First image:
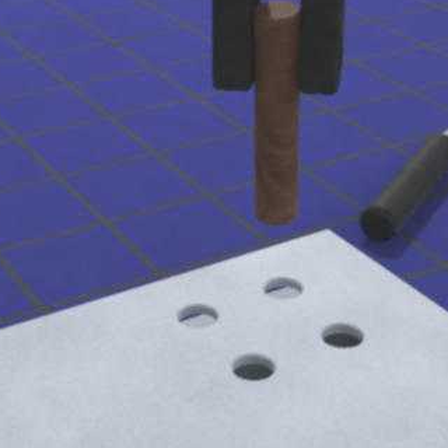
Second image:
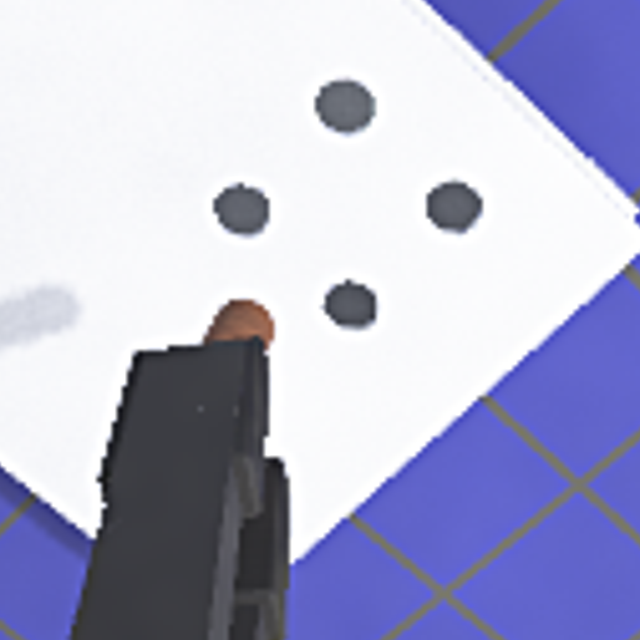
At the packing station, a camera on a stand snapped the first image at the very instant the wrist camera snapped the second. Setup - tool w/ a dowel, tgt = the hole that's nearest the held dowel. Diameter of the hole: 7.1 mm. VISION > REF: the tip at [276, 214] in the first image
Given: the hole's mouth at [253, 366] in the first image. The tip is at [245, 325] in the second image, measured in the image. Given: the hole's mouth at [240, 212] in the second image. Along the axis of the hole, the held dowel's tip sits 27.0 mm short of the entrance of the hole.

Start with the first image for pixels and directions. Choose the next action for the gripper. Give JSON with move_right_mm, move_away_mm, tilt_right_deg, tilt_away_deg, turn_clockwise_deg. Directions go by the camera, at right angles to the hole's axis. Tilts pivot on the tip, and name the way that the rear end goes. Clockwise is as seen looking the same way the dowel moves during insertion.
{"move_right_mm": -3.2, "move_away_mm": -2.7, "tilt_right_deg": 1, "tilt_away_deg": 6, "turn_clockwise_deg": 0}
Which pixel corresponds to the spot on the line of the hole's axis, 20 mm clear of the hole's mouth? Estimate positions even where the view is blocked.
[254, 261]
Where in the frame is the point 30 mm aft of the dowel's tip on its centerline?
[277, 40]
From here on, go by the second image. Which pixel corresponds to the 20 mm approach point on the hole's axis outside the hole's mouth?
[220, 277]
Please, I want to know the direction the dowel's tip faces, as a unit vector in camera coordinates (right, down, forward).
[0.12, -0.42, 0.90]
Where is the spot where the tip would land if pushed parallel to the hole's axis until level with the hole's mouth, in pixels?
[268, 232]
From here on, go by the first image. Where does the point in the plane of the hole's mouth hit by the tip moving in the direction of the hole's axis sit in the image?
[272, 358]
